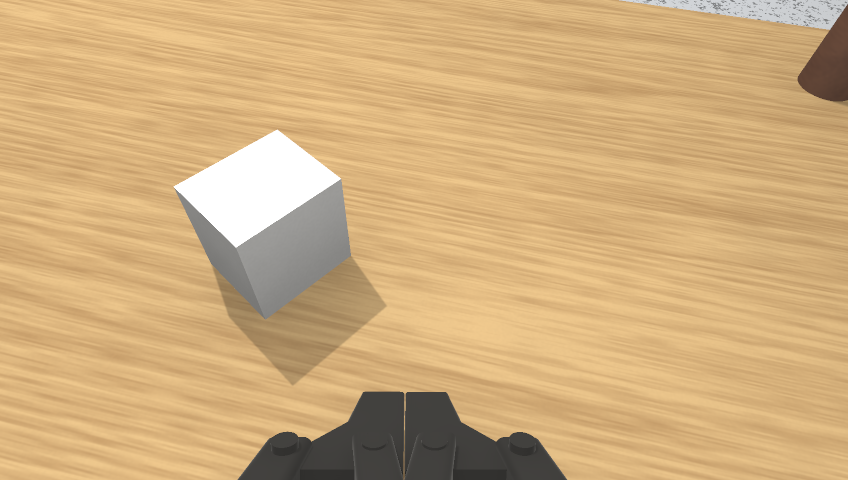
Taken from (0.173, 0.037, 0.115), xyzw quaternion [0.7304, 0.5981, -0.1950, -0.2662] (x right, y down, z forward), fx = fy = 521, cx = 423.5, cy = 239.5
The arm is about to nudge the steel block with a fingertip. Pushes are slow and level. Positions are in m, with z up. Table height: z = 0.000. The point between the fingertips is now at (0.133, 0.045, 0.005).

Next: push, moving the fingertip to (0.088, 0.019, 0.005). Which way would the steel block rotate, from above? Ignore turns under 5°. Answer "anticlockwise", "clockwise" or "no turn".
clockwise
